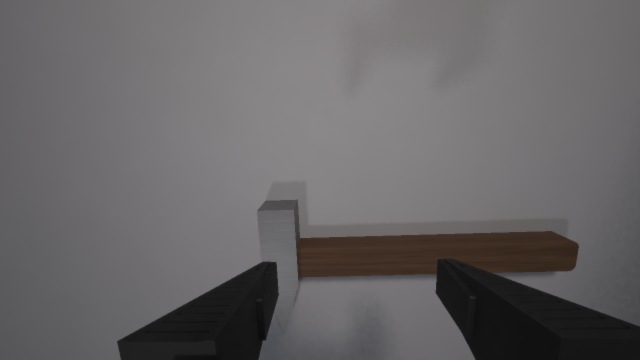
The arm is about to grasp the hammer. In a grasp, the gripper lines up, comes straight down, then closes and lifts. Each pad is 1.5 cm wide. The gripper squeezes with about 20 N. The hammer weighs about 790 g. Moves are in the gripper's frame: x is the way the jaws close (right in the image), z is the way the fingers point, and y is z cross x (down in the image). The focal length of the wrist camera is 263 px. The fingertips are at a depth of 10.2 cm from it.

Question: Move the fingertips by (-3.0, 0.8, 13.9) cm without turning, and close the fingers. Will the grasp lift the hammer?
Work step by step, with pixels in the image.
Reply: Open fingertips: (273, 201) and (340, 200)
Their height above the table: 0.6 cm
Way in: a finger hits the hammer at (266, 217).
Answer: No
